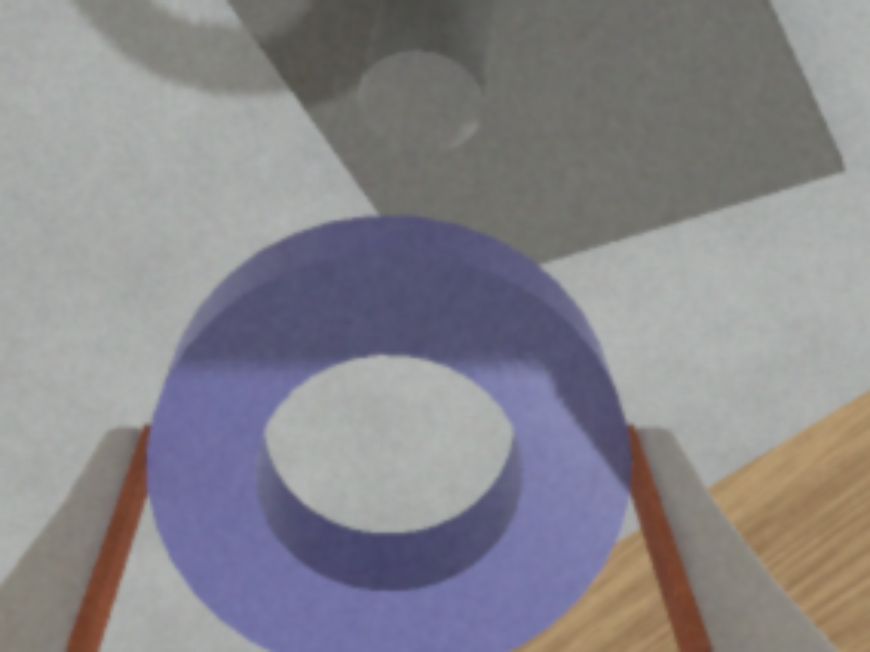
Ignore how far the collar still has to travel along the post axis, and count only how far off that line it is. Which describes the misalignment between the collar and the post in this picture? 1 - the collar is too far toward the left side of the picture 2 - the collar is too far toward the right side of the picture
2

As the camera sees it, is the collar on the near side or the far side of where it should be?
the far side

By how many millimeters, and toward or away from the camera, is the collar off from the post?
4.0 mm away from the camera.

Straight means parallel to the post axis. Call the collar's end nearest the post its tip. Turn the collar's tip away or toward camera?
toward

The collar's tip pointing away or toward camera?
away

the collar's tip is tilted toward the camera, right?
no

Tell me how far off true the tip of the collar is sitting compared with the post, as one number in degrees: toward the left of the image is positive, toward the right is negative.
4.5°
